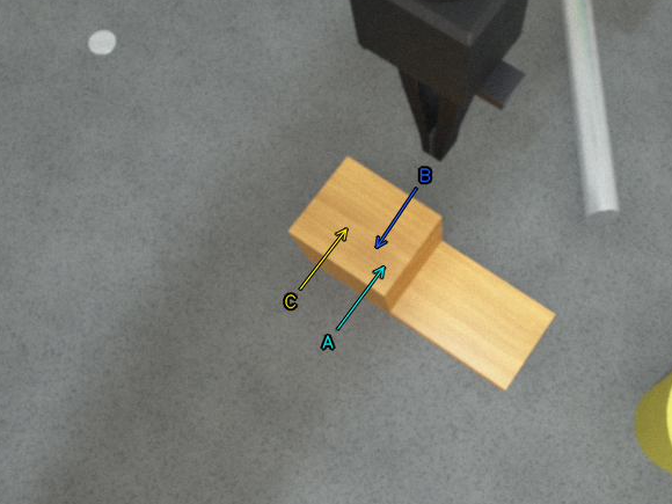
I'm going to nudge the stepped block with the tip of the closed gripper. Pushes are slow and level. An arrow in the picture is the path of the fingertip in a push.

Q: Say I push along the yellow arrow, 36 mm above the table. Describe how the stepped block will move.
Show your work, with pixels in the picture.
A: The push goes from (300, 289) to (346, 229).
In the picture, it goes mostly up.
The center of mass is at (394, 257). Projected to the push's height, it's at (392, 248).
The push's line passes left of the center of mass.
Pushing up, left of the center of mass, turns it clockwise.
Answer: It slides, and turns clockwise by about 20° (seen from above).
